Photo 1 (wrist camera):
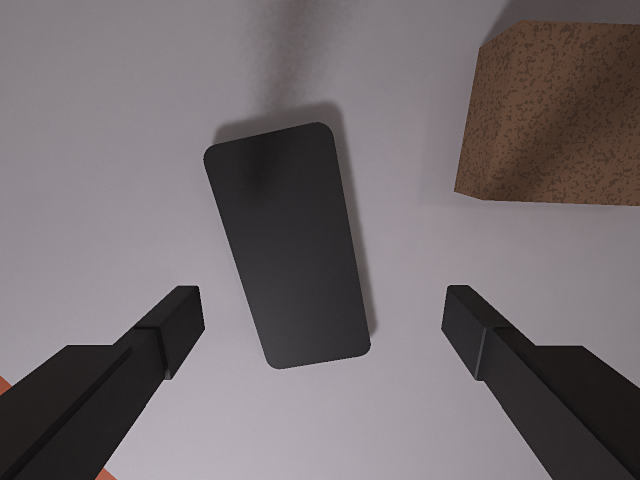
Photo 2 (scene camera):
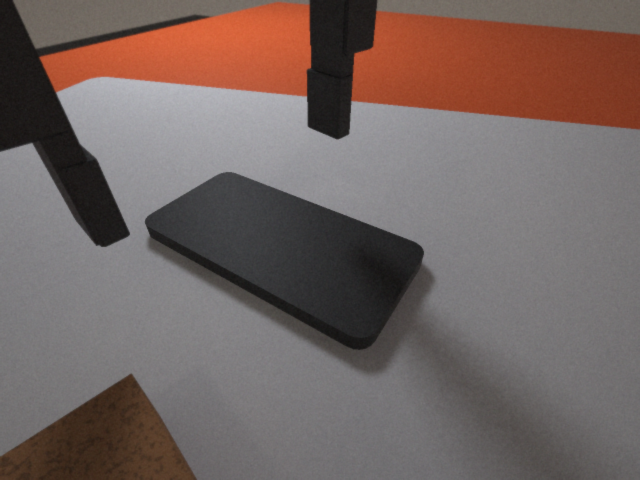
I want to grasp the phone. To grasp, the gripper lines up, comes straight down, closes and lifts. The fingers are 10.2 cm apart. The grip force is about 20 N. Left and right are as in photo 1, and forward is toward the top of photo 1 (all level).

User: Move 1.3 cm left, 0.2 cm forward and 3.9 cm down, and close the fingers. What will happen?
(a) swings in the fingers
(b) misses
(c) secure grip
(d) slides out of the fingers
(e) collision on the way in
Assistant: b

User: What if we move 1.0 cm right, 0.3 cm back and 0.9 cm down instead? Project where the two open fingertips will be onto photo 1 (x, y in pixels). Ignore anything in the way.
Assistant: [233, 302] and [456, 302]

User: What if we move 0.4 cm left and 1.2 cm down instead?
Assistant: [205, 294] and [424, 294]
